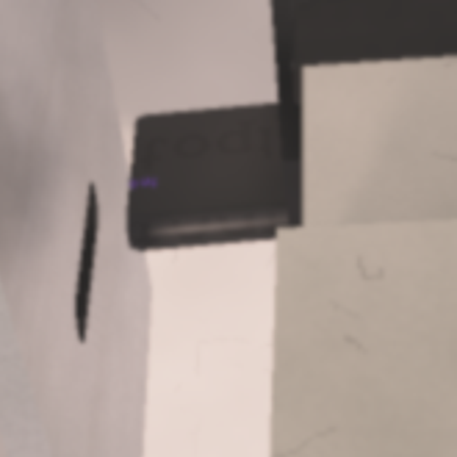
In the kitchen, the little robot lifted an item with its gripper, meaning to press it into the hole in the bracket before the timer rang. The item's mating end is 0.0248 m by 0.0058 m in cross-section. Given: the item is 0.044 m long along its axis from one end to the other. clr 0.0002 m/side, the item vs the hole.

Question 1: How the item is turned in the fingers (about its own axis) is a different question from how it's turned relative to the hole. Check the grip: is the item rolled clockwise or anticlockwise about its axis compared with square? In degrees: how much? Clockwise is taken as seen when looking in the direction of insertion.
3 deg anticlockwise

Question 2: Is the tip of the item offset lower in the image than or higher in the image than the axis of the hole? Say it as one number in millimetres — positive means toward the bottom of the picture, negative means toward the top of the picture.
-10
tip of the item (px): [133, 180]
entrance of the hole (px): [87, 257]
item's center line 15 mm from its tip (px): [245, 170]
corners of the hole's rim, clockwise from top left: [91, 178], [98, 211], [83, 346], [74, 312]
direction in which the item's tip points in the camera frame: [-0.99, 0.10, 0.04]
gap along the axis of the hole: 7 mm
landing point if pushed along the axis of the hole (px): [81, 185]
